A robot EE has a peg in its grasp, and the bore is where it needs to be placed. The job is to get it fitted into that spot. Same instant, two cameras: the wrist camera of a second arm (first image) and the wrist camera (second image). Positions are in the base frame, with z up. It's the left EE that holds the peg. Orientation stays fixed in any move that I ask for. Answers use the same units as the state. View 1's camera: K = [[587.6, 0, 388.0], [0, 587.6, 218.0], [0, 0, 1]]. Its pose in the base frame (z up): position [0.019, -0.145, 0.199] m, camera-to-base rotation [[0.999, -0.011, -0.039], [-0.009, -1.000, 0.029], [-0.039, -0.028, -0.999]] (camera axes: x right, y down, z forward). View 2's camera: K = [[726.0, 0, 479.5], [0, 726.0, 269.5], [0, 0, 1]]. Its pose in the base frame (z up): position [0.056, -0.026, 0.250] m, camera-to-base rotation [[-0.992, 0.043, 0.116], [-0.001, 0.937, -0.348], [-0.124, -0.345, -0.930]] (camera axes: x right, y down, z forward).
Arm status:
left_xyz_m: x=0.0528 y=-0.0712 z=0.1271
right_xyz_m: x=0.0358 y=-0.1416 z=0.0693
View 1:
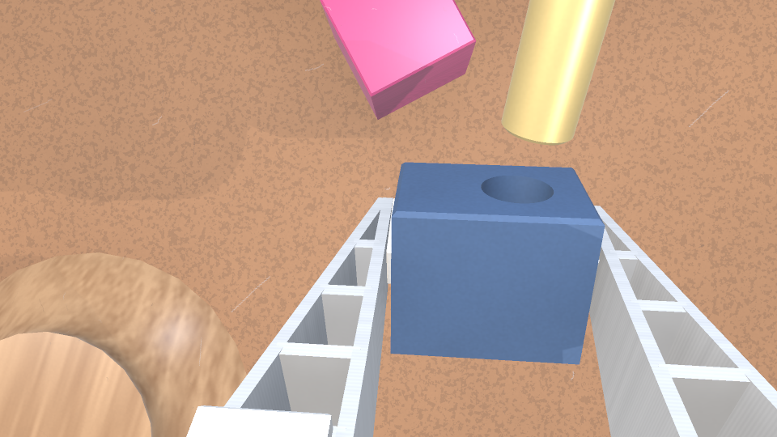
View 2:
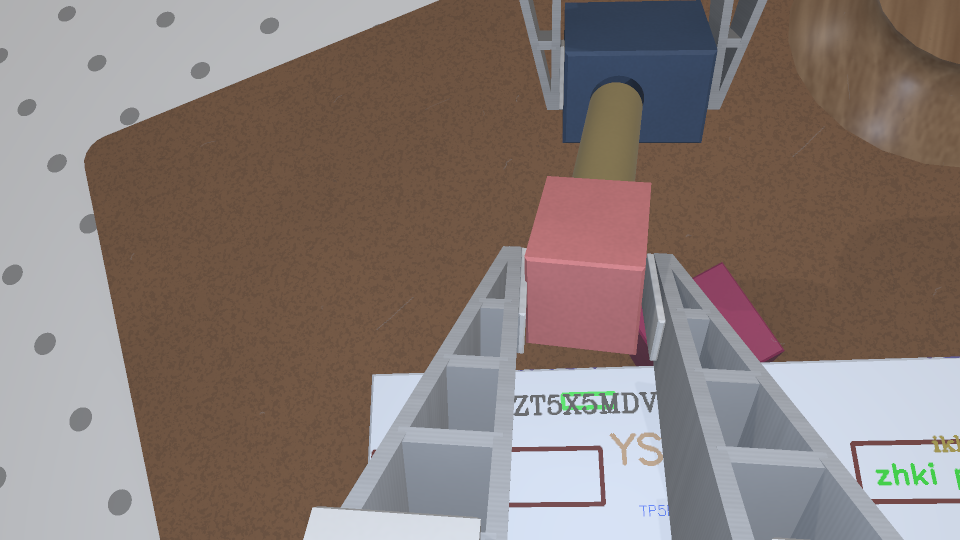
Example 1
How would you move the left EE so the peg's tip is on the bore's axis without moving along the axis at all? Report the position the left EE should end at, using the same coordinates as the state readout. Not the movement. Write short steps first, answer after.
Now at x=0.0528 y=-0.0712 z=0.1271
Move by x=-0.0011 y=0.0029 z=-0.0055
x: 0.0528 - 0.0011 = 0.0517
y: -0.0712 + 0.0029 = -0.0683
z: 0.1271 - 0.0055 = 0.1216
Answer: x=0.0517 y=-0.0683 z=0.1216
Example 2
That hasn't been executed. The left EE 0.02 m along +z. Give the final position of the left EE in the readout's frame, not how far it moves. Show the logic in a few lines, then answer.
Now at x=0.0528 y=-0.0712 z=0.1271
Move by x=0.0000 y=0.0000 z=0.0200
x: 0.0528 + 0.0000 = 0.0528
y: -0.0712 + 0.0000 = -0.0712
z: 0.1271 + 0.0200 = 0.1471
Answer: x=0.0528 y=-0.0712 z=0.1471
